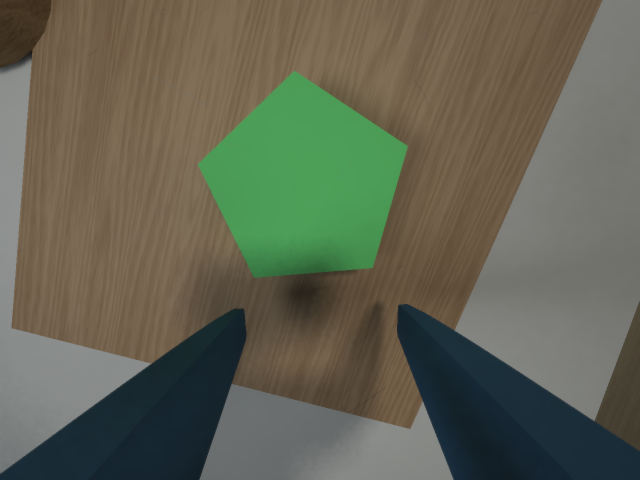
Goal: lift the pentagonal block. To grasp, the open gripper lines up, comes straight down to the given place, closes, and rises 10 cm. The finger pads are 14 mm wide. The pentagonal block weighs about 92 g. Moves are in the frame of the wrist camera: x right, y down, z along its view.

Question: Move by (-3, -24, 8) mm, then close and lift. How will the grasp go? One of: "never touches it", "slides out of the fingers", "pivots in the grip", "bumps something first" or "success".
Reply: success

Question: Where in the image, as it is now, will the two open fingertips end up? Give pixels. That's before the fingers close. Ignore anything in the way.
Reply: (242, 266) and (385, 262)

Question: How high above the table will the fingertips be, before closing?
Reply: 13 mm

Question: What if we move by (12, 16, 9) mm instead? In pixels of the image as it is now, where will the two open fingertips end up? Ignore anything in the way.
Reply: (276, 351) and (418, 348)

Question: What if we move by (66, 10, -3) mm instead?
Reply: (399, 349) and (555, 345)

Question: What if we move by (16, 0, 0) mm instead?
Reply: (282, 322) and (434, 318)
